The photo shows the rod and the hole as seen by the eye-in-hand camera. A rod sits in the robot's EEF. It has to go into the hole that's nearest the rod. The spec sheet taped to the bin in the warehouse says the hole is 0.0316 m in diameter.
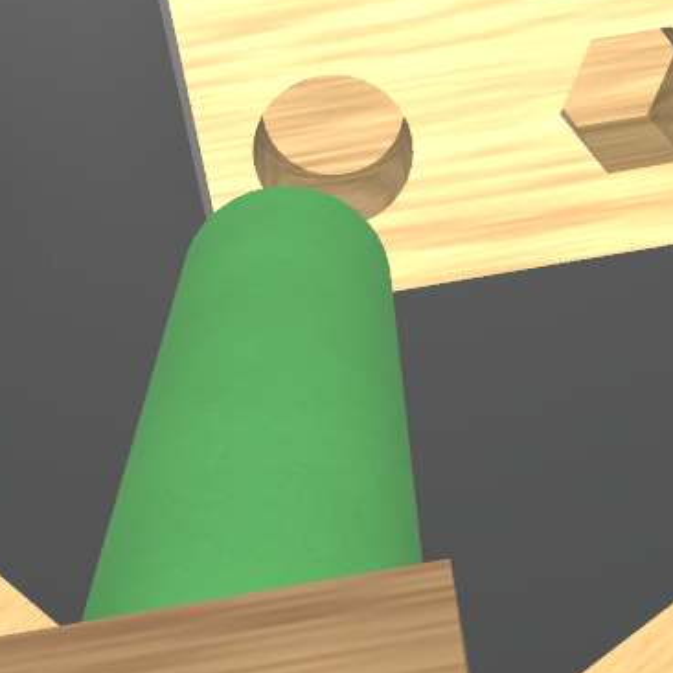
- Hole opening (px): x=333, y=152
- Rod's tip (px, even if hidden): x=287, y=279
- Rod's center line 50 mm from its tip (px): x=273, y=450
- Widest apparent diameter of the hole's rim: 160 px
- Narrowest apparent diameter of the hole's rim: 152 px
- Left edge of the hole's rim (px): x=252, y=149
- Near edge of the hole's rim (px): x=336, y=74
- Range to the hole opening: 27.1 cm
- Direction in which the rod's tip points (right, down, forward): [-0.06, -0.30, 0.95]
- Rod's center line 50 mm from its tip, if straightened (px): x=273, y=450
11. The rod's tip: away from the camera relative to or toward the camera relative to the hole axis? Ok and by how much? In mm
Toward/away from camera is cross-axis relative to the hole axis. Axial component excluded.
Toward, 3.0 mm
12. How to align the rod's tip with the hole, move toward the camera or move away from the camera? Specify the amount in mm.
Away, 3.0 mm
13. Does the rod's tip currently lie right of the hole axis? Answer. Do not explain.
No
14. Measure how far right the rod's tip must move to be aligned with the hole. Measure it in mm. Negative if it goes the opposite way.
6.7
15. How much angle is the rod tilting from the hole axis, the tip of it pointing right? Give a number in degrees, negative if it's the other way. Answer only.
0
